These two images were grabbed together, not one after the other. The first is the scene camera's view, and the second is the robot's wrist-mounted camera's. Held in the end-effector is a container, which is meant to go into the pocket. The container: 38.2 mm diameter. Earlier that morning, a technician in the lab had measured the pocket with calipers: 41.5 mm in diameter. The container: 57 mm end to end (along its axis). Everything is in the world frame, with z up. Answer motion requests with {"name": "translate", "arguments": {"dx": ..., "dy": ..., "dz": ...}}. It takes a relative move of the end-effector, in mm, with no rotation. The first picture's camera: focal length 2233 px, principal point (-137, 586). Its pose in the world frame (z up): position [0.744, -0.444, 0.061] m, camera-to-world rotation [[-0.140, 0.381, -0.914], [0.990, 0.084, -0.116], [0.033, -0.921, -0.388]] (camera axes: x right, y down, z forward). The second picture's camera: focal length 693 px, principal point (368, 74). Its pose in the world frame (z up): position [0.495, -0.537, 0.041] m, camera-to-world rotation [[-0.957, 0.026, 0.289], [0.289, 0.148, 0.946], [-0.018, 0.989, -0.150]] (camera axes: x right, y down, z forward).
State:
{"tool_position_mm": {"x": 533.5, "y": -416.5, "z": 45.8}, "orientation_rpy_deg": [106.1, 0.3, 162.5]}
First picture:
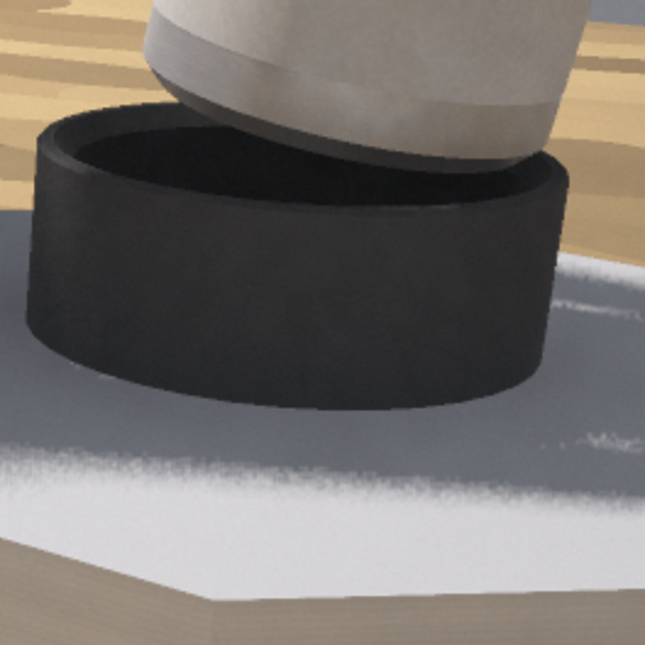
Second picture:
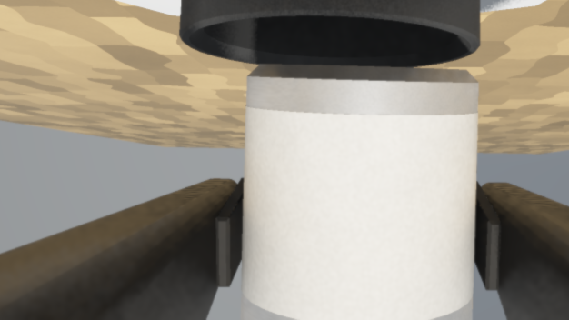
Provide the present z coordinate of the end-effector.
45.8
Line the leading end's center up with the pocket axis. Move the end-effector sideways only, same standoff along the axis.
{"name": "translate", "arguments": {"dx": 4.5, "dy": -3.5, "dz": 0.0}}
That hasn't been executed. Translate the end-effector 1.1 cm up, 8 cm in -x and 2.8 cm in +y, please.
{"name": "translate", "arguments": {"dx": -80.0, "dy": 28.0, "dz": 11.0}}
